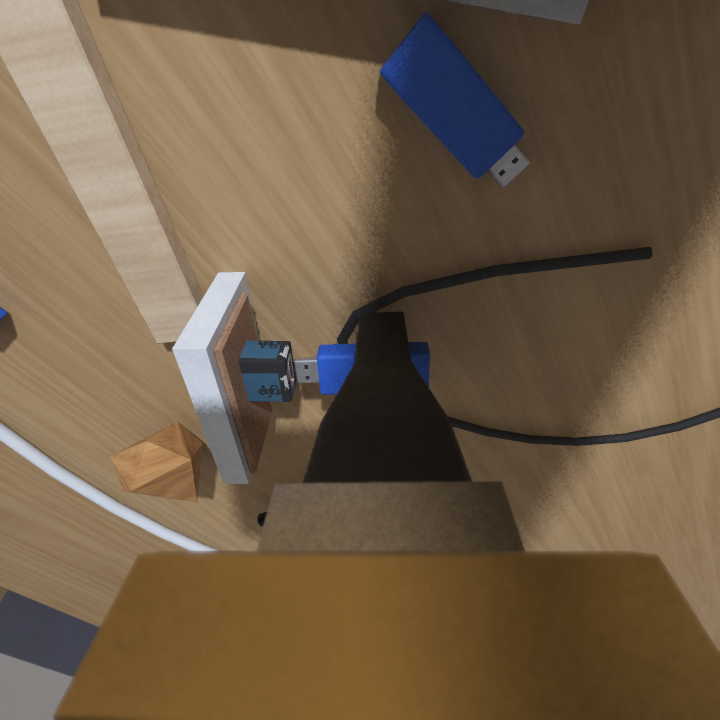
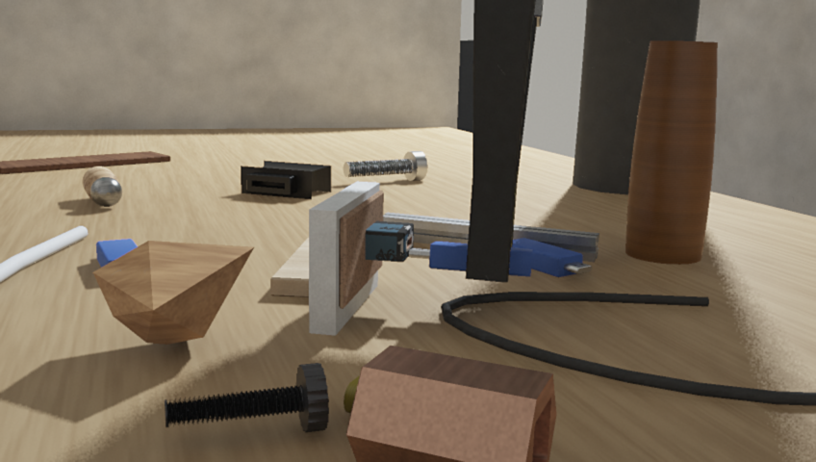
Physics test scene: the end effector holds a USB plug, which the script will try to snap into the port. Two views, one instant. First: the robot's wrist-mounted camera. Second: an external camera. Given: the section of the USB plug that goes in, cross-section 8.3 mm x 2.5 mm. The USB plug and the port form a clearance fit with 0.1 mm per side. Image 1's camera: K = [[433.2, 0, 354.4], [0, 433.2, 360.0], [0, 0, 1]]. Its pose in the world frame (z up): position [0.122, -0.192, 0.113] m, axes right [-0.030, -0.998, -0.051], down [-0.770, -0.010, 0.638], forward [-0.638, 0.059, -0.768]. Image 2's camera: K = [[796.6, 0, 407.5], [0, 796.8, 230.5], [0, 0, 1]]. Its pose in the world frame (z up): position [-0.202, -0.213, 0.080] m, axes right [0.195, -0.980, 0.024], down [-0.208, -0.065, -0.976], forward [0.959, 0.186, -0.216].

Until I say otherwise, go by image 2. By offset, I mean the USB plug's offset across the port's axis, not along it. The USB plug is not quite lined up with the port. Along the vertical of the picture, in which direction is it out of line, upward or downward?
Downward
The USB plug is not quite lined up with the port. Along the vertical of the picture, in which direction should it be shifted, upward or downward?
Upward
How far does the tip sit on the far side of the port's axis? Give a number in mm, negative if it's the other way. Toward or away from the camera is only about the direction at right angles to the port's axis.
-1.3
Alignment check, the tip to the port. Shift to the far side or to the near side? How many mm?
1.3 mm to the far side
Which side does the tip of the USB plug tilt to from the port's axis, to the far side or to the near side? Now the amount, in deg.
2° to the near side
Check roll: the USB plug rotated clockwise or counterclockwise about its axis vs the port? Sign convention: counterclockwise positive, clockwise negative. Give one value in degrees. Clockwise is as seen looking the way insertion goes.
-9
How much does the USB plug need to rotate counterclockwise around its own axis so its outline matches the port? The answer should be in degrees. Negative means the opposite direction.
9
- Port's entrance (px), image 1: (291, 371)
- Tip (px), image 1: (296, 370)
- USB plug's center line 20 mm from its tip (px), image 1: (364, 368)
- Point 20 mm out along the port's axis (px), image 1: (361, 372)
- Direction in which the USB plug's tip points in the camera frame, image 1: [-1.00, 0.03, 0.06]
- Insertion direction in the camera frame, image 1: [-1.00, -0.01, 0.06]
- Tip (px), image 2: (410, 252)
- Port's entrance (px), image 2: (409, 242)
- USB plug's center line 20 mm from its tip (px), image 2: (473, 258)
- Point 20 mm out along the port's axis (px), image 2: (471, 246)
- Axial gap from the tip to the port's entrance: 0.8 mm
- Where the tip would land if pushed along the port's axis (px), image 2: (407, 252)
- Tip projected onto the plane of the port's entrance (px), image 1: (293, 370)
